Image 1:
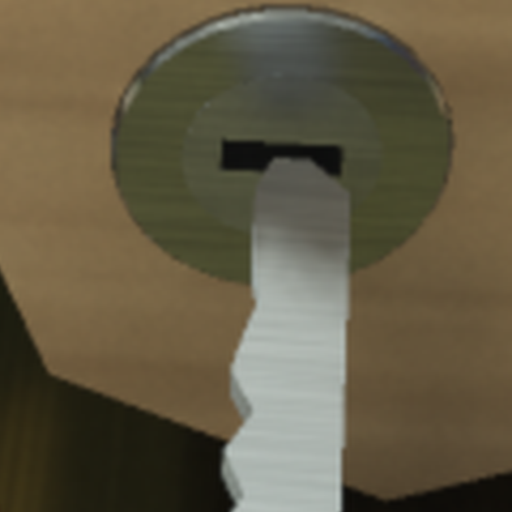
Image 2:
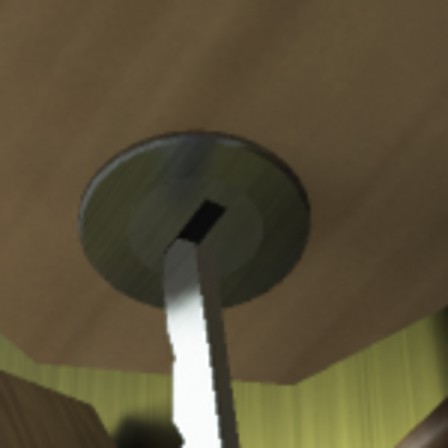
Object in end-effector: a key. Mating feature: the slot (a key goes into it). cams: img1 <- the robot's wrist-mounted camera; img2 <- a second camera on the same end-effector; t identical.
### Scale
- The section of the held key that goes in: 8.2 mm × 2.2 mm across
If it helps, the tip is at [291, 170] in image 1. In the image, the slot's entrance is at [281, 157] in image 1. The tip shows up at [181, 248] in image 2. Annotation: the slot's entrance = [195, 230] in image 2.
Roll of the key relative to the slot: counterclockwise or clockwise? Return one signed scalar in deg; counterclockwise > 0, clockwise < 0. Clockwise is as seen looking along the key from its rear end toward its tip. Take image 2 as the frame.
2

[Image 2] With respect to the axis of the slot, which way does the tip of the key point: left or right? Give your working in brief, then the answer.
Tip at [181, 248]
20 mm back along its center line: [200, 406]
If it were straight, that would be at [184, 390]
The difference has a component of 14.8 px right
At about 10.62 px/mm, that's 14.8 / 10.62 = 1.4 mm
Its rear end leans asin(1.4 / 20) = 4° that way, so its tip points left
Answer: Left

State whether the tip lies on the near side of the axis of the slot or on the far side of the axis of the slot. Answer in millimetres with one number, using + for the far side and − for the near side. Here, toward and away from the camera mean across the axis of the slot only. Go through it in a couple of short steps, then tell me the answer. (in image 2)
Image 2: tip at [181, 248], slot at [195, 230]
Image 1: tip at [291, 170], slot at [281, 157]
Let g be the gap along the axis, d the offset away from image 2's camera, and s the offset to the right in image 2
s ≈ -1.5 mm
In image 2 it looks 1.8 mm out along the axis: 0.66 g + 0.75 d = 1.8
In image 1 it looks 0.6 mm across the axis (right is positive): -0.92 d + 0.39 s = 0.6
Solving: g = 4.2 mm, d = -1.3 mm
Answer: -1.3

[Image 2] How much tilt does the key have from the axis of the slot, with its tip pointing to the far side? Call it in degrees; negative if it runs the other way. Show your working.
If it were straight, the key would be seen about 42° from end-on
It's seen about 49° from end-on
Its rear end leans 49 - 42 = 7° to the far side, so its tip points to the near side
Answer: -7

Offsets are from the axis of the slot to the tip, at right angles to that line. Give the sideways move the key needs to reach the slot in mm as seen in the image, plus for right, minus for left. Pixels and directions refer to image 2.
+1.5 mm

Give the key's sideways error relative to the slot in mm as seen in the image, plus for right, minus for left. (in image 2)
-1.5 mm
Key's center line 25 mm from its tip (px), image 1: [274, 448]
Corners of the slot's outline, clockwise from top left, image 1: [222, 139], [344, 146], [340, 176], [219, 169]
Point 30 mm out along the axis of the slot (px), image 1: [302, 447]
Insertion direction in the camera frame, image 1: [0.02, -0.58, 0.81]
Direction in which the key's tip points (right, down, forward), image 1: [0.10, -0.67, 0.73]
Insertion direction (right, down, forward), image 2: [-0.07, -0.70, 0.71]
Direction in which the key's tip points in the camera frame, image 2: [-0.13, -0.79, 0.61]
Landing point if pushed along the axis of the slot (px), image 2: [180, 221]
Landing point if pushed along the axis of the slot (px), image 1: [288, 135]
